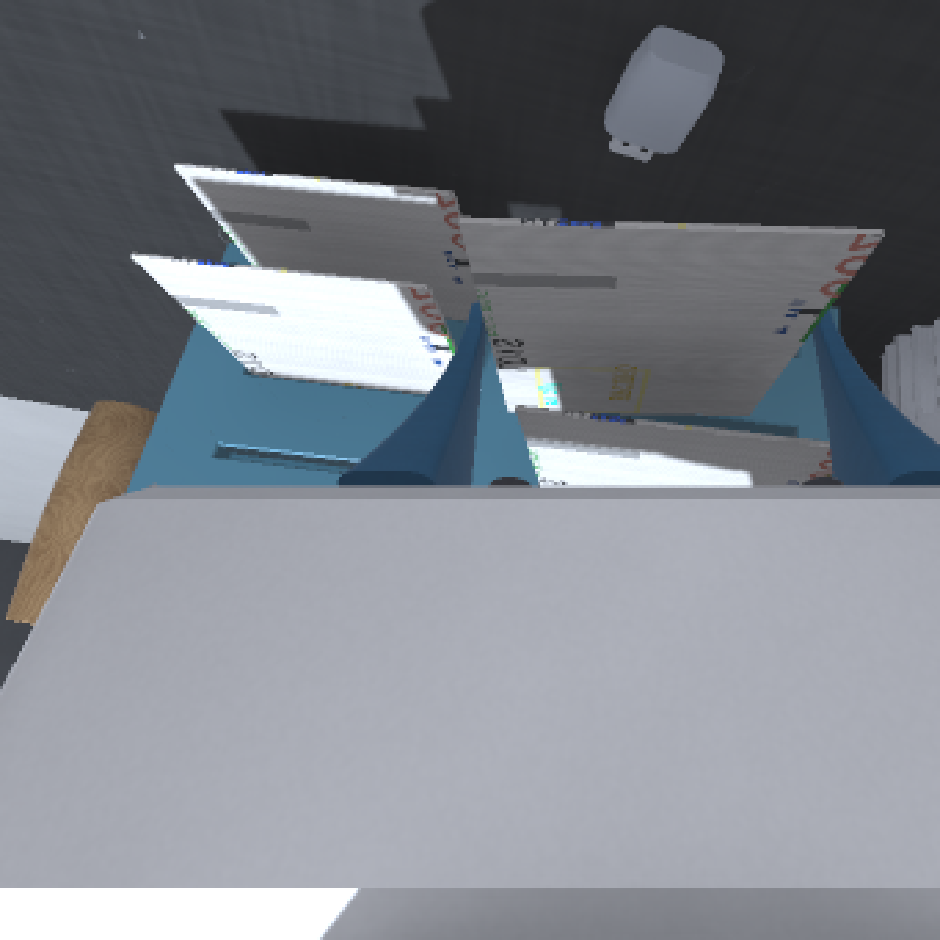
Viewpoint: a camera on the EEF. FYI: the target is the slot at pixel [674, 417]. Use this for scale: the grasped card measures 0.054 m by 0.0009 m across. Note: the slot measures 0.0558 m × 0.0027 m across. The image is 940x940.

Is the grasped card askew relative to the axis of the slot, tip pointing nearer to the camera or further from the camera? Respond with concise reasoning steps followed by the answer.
Tip at [629, 412]
50 mm back along its center line: [649, 330]
If it were straight, that would be at [632, 310]
The difference has a component of 17.5 px nearer to the camera
At about 5.31 px/mm, that's 17.5 / 5.31 = 3.3 mm
Its tail end leans asin(3.3 / 50) = 4° that way, so its tip points further from the camera
=> Further

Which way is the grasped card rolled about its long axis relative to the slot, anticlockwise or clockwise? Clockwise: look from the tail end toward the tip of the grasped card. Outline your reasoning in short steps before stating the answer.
Across its tip, its midline runs from [514, 410] to [742, 414]
Matched to the slot, that would run from [516, 397] to [742, 428]
So it's rolled about 7° anticlockwise
=> Anticlockwise

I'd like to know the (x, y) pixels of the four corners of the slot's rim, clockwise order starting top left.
[554, 398], [797, 426], [797, 437], [552, 409]

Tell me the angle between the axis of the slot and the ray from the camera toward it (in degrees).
20°

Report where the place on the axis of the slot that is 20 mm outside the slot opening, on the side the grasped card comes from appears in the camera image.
[680, 384]

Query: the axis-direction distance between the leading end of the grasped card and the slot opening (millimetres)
3.1 mm

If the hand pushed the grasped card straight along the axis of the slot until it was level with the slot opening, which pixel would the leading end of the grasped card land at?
[629, 417]

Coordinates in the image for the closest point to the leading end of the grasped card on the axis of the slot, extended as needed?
[675, 413]

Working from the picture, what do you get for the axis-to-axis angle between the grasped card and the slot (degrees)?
5°

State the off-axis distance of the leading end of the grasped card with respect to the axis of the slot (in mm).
10.3 mm
